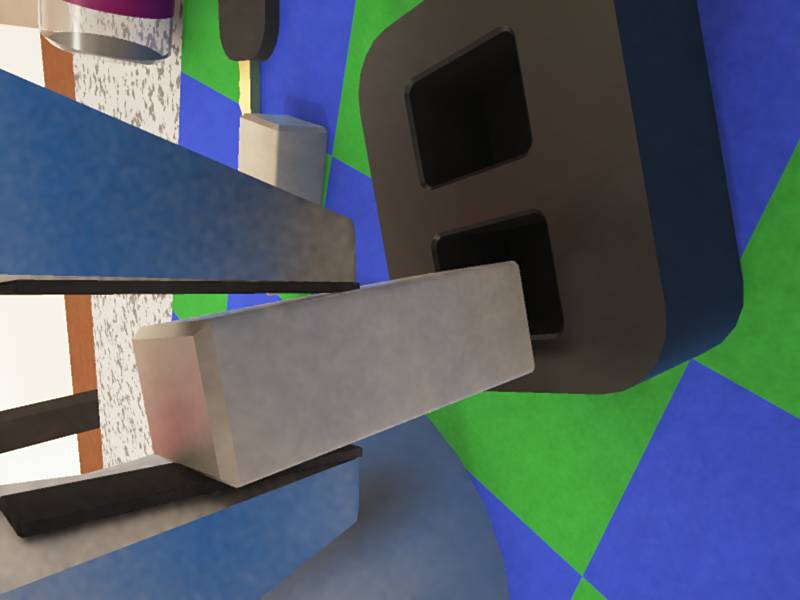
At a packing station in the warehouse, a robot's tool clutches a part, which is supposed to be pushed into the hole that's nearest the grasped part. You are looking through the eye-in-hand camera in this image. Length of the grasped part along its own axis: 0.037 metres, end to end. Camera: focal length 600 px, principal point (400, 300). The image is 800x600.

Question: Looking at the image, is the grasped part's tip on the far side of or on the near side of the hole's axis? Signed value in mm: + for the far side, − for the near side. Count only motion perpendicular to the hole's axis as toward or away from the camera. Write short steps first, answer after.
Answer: Tip at (476, 318), hole at (491, 281)
Gap along the axis ≈ 2.9 mm
Pushed straight in, it lands at (492, 314)
Its miss has a component of 6.2 px to the far side
Scale that way ≈ 6.13 px/mm
Offset = 6.2 / 6.13 = 1.0 mm
Answer: +1.0
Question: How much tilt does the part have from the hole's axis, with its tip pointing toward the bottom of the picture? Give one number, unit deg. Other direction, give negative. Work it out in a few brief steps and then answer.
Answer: Tip at (476, 318)
30 mm back along its center line: (249, 380)
If it were straight, that would be at (247, 375)
The difference has a component of 4.9 px toward the bottom of the picture
At about 11.35 px/mm, that's 4.9 / 11.35 = 0.4 mm
Its tail end leans asin(0.4 / 30) = 1° that way, so its tip points toward the top of the picture
Answer: -1
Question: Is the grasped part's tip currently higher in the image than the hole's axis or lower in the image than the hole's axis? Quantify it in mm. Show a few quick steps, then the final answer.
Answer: Tip at (476, 318), hole at (491, 281)
Gap along the axis ≈ 2.9 mm
Pushed straight in, it lands at (492, 314)
Its miss has a component of 32.1 px toward the bottom of the picture
Scale that way ≈ 8.15 px/mm
Offset = 32.1 / 8.15 = 3.9 mm
Answer: Lower, 3.9 mm
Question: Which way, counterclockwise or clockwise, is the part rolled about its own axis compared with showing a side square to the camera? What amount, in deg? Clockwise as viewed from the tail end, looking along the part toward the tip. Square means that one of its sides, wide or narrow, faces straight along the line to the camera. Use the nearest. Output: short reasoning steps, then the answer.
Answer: Across its tip, its midline runs from (469, 275) to (483, 361)
Square to the camera, that would run from (464, 276) to (488, 361)
So it's rolled about 9° clockwise
Answer: Clockwise, 9 degrees
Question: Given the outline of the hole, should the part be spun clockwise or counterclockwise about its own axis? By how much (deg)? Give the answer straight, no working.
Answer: Counterclockwise, 2 degrees
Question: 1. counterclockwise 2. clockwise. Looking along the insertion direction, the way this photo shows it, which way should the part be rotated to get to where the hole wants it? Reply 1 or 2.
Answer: 1
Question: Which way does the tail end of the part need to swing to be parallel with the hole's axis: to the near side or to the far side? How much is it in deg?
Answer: 0 degrees
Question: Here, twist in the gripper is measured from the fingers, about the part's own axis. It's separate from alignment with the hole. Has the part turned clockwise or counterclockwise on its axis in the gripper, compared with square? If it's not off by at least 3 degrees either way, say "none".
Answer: Counterclockwise
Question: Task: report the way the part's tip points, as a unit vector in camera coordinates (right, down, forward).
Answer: [0.75, -0.16, 0.64]
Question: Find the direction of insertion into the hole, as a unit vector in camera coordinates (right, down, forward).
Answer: [0.76, -0.15, 0.64]
